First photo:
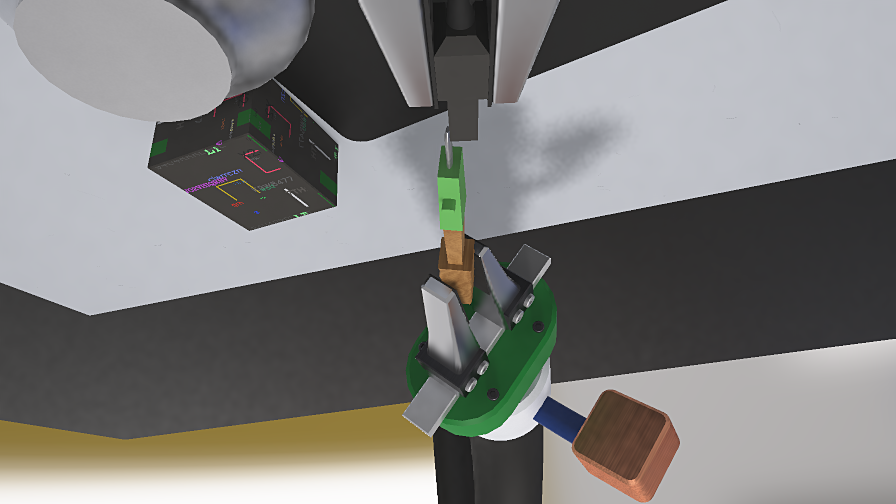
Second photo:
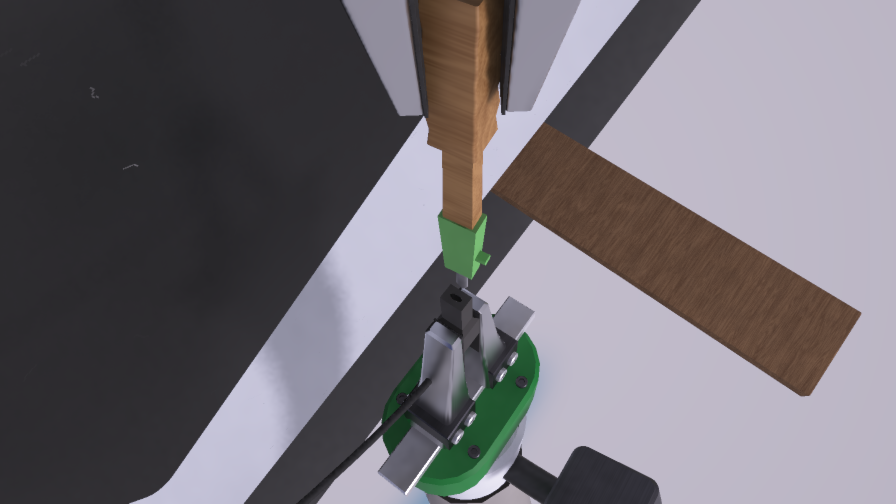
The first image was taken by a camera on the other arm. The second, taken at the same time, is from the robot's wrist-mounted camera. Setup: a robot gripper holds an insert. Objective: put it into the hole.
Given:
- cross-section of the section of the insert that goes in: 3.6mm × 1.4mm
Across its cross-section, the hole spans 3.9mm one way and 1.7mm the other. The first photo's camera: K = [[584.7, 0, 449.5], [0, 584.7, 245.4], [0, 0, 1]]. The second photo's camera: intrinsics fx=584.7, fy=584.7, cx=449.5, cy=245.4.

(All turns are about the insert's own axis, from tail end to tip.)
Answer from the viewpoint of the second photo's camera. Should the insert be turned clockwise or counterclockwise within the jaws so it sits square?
Counterclockwise

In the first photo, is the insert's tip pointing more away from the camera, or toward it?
Toward

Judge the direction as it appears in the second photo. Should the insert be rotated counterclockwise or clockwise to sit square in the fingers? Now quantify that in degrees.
Counterclockwise, 30°

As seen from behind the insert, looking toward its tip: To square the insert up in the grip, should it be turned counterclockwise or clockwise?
Counterclockwise
